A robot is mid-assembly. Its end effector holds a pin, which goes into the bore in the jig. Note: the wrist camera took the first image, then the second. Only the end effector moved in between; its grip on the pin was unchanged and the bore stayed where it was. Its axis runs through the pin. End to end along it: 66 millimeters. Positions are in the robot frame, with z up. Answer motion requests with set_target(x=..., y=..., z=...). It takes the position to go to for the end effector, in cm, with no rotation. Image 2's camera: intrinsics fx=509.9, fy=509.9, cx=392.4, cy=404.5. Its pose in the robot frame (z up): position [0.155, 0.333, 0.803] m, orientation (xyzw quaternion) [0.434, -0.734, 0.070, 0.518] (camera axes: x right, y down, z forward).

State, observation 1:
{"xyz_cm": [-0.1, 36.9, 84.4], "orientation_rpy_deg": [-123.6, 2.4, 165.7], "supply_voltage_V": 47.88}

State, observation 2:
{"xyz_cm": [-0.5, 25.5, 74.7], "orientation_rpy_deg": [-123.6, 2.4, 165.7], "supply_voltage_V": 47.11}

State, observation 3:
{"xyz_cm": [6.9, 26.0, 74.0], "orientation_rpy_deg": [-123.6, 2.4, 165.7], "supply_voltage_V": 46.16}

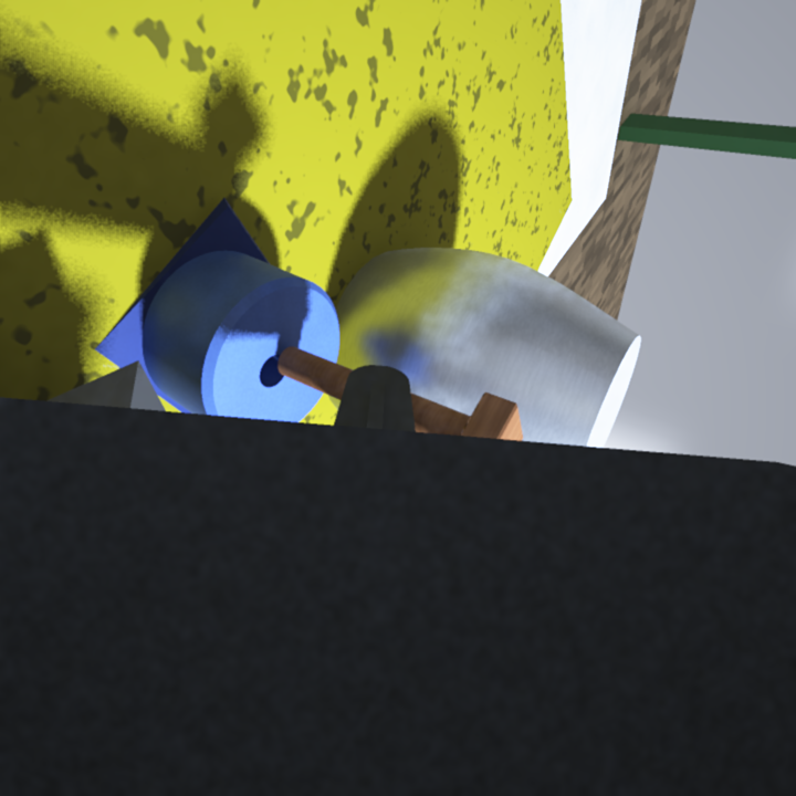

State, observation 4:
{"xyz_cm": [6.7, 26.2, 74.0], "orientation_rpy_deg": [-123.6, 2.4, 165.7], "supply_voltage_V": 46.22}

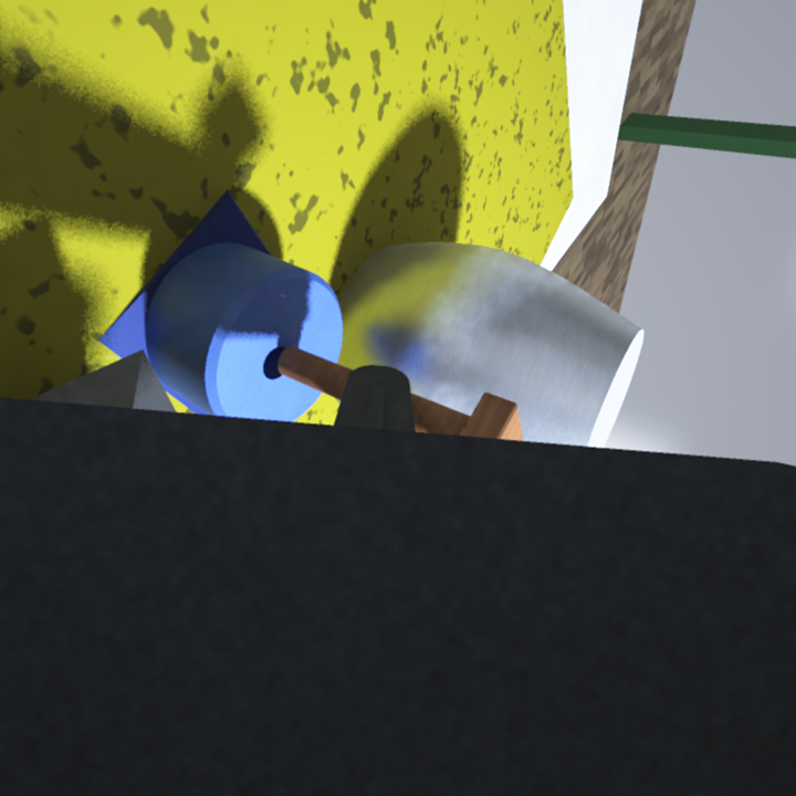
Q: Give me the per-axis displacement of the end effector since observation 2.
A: [7.2, 0.7, -0.7]

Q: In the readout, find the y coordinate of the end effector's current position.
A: 26.2
